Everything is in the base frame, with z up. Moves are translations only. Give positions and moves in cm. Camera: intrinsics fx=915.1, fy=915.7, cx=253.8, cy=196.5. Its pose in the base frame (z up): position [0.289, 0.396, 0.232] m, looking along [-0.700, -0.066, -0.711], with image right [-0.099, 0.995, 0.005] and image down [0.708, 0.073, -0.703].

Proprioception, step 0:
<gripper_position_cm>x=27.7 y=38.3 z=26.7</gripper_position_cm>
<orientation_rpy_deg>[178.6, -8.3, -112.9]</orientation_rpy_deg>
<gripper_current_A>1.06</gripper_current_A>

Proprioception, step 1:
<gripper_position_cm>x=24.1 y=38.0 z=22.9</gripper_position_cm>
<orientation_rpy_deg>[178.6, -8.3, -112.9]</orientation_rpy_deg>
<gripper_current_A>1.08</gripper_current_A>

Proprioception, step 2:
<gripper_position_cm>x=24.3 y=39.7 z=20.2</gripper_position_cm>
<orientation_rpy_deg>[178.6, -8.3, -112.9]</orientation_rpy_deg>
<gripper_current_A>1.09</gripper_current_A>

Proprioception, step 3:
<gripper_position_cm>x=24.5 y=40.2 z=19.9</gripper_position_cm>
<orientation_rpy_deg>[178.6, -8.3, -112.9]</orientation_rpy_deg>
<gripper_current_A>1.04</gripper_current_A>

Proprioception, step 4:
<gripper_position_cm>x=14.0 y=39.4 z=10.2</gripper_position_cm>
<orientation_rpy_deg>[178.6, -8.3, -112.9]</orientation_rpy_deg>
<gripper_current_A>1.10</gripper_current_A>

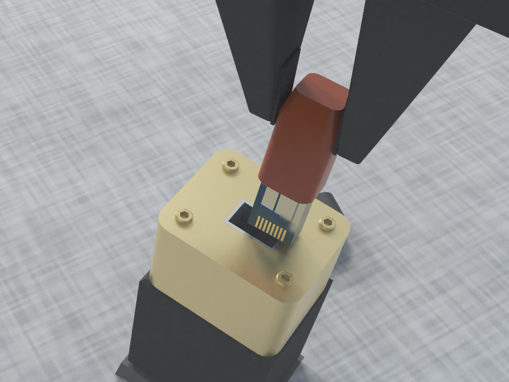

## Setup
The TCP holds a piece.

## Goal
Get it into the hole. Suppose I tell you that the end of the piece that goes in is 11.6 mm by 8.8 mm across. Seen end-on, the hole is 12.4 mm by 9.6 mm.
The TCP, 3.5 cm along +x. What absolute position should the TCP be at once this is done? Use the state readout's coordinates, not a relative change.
x=17.5 y=39.4 z=10.2
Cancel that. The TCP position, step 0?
x=27.7 y=38.3 z=26.7
